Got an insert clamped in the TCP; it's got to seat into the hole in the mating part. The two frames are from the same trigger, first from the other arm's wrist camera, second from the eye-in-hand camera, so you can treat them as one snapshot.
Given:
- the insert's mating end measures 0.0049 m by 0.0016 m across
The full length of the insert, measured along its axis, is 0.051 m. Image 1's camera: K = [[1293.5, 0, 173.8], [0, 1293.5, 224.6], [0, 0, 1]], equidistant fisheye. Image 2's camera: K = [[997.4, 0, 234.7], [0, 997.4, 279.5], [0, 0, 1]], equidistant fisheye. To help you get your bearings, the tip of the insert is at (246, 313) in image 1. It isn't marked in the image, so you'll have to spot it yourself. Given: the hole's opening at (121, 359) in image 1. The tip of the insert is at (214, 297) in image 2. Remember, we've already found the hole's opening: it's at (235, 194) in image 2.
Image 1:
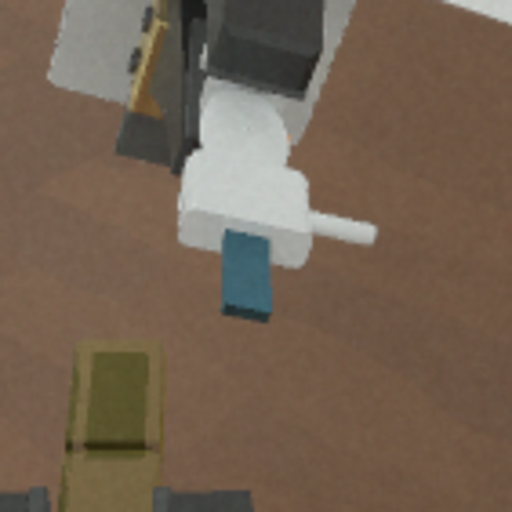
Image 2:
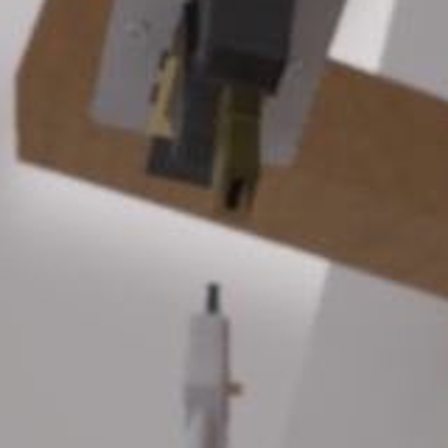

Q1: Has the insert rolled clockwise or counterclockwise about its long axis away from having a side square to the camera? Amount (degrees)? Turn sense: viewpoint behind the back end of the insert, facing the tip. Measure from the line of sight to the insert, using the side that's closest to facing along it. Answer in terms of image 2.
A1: 5 degrees counterclockwise

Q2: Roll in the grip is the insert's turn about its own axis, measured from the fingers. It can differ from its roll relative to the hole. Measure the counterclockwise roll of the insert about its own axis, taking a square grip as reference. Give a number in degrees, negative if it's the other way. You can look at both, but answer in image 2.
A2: -2

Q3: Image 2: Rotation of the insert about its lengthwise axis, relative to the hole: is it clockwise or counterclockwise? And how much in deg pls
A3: 16 degrees counterclockwise

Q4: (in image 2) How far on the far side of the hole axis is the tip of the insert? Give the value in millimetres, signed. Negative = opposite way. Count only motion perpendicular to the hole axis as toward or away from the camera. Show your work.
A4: Image 2: tip at (214, 297), hole at (235, 194)
Image 1: tip at (246, 313), hole at (121, 359)
Let g be the gap along the axis, d the offset away from image 2's camera, and s the offset to the right in image 2
s ≈ -2.0 mm
In image 2 it looks 13.8 mm out along the axis: 0.53 g + 0.85 d + 0.01 s = 13.8
In image 1 it looks 5.4 mm out along the axis: 0.69 g - 0.06 d - 0.72 s = 5.4
Solving: g = 6.8 mm, d = 12.0 mm
Final answer: 12.0
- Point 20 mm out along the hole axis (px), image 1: (130, 232)
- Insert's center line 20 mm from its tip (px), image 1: (245, 196)
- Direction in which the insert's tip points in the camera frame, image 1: [-0.04, 0.61, -0.79]
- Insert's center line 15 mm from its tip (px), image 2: (208, 373)
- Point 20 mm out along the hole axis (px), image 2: (231, 285)
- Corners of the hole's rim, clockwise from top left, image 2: (233, 176), (247, 179), (236, 211), (223, 208)
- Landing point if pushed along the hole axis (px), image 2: (216, 266)
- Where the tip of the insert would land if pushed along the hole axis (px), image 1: (248, 361)
